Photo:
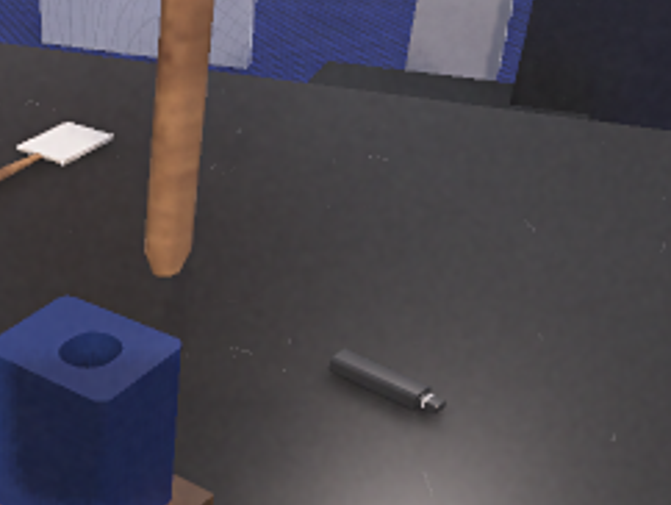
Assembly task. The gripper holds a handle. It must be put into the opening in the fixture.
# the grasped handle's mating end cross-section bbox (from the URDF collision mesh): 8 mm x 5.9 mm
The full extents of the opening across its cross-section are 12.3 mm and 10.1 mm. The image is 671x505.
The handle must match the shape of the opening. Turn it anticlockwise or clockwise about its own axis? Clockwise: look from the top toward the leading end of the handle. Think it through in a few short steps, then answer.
Across its leading end, its midline runs from [155, 274] to [177, 266]
Matched to the opening, that would run from [157, 275] to [174, 265]
So it's rolled about 13° clockwise
Final answer: anticlockwise

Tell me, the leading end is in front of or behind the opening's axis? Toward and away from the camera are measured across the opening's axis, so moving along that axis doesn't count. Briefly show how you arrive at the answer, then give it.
Leading end at [166, 270], opening at [90, 349]
Gap along the axis ≈ 21.4 mm
Pushed straight in, it lands at [160, 378]
Its miss has a component of 26.2 px toward the viewer
Scale that way ≈ 3.2 px/mm
Offset = 26.2 / 3.2 = 8.2 mm
Final answer: in front

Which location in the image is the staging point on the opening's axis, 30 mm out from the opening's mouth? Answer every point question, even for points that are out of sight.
[92, 199]
